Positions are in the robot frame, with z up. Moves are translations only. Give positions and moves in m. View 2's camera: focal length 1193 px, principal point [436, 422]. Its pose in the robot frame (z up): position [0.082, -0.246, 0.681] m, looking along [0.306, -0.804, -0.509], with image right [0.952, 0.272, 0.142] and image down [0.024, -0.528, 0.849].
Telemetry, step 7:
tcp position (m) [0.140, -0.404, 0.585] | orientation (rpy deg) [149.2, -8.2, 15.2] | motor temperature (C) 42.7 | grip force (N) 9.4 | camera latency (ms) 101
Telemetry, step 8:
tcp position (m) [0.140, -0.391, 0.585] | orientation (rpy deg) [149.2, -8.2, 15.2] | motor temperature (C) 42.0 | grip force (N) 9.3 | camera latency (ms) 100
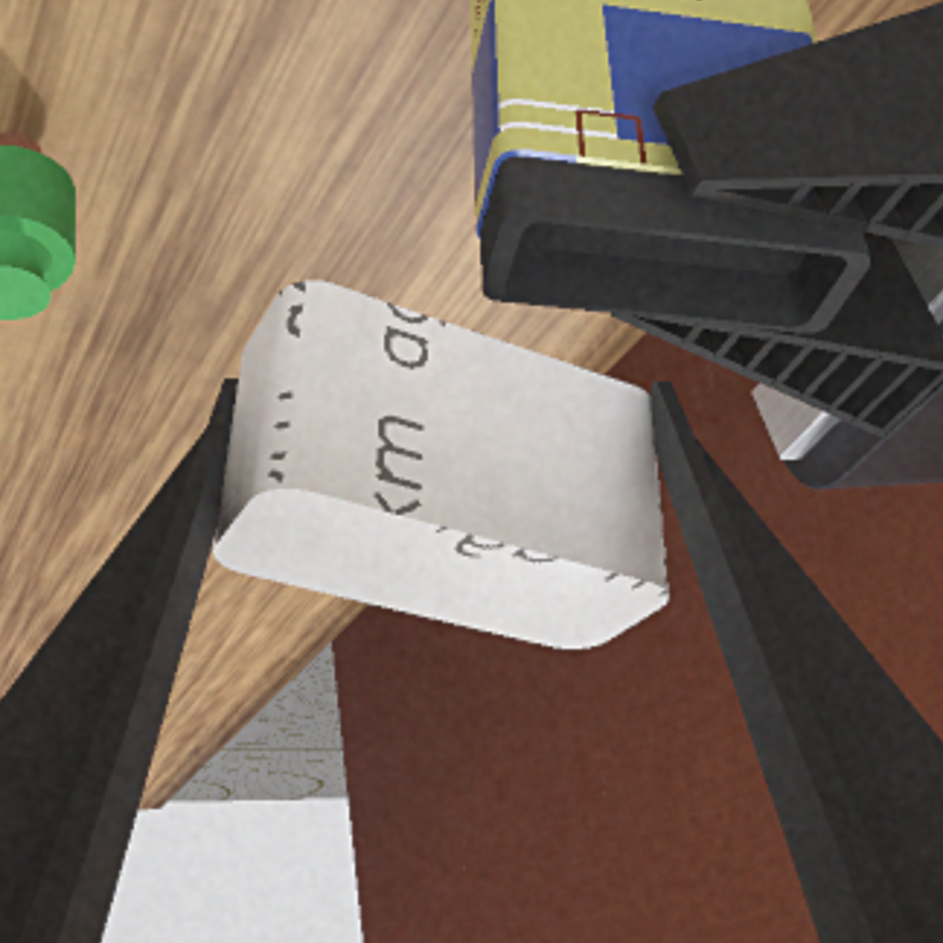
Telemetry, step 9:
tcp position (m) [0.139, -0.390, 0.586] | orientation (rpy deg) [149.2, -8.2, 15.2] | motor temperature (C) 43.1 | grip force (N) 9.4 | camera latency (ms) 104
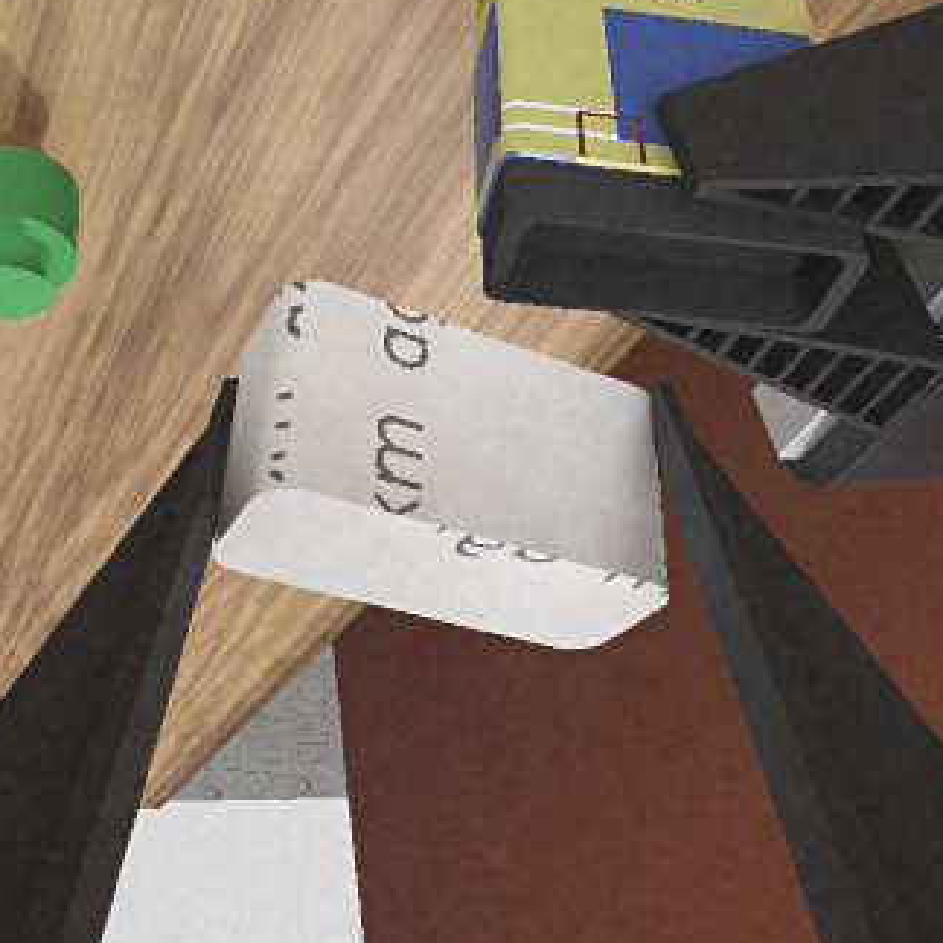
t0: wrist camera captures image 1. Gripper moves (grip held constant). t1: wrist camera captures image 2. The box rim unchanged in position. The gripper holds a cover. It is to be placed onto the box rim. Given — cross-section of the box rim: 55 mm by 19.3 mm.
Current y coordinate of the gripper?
-0.390

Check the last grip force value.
9.4 N

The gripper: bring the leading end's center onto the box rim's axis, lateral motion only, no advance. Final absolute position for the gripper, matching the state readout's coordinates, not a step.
[0.168, -0.371, 0.590]

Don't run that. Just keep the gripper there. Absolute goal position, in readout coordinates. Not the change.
[0.139, -0.390, 0.586]
